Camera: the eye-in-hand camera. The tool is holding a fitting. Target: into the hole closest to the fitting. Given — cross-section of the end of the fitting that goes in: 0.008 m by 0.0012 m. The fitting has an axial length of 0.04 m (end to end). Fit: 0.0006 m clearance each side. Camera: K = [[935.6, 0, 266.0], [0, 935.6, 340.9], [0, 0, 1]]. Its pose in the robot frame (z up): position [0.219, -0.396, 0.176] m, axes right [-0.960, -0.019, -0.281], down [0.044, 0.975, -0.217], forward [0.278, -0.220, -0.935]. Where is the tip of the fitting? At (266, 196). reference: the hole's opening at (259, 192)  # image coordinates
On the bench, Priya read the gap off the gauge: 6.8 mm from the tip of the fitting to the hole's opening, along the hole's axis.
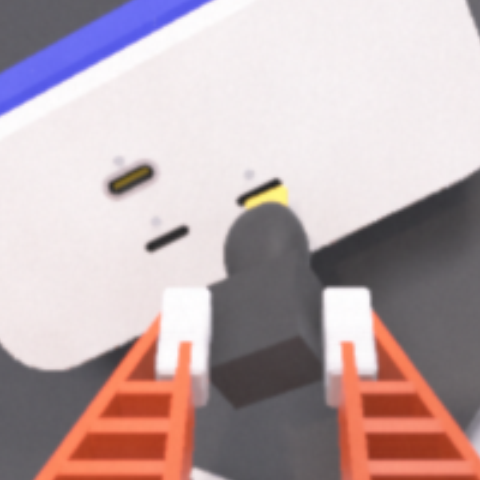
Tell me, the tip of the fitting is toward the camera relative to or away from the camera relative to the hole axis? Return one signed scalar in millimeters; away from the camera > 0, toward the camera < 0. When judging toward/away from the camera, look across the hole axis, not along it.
-1.8
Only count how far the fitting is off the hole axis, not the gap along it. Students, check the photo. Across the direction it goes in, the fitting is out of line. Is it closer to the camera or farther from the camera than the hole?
Closer
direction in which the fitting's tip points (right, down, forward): [0.00, -0.73, 0.68]
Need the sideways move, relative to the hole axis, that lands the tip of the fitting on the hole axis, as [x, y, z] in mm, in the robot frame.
[1.1, 1.5, -1.0]
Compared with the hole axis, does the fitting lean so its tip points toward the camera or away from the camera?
toward
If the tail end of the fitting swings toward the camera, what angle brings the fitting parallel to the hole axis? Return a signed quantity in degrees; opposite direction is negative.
16
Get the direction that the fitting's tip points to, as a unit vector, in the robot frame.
[0.16, -0.87, -0.48]
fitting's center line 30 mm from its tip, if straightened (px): (281, 272)
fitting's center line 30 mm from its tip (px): (266, 323)
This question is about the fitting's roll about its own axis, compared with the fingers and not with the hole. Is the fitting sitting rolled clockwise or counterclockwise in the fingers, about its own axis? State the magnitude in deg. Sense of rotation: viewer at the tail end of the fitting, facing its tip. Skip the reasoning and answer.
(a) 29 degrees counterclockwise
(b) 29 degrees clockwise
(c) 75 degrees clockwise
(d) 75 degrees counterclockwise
a
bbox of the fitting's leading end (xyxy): [244, 184, 288, 207]
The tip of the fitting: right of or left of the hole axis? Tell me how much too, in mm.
right, 1.2 mm
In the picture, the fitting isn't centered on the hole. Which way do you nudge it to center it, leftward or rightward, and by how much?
Leftward, 1.2 mm
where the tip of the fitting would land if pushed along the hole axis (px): (263, 182)
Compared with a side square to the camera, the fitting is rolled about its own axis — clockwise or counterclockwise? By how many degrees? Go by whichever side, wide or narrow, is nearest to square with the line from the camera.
counterclockwise, 29 degrees
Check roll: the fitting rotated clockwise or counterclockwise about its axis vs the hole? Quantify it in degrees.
counterclockwise, 2 degrees
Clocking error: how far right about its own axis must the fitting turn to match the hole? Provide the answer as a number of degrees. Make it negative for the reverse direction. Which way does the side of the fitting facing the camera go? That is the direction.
2
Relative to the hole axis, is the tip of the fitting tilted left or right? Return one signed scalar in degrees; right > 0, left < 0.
7
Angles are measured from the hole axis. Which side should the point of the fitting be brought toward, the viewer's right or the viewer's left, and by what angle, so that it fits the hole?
The viewer's left, 7°
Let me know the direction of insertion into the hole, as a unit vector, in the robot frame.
[0.29, -0.67, -0.68]
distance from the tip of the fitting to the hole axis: 2.1 mm
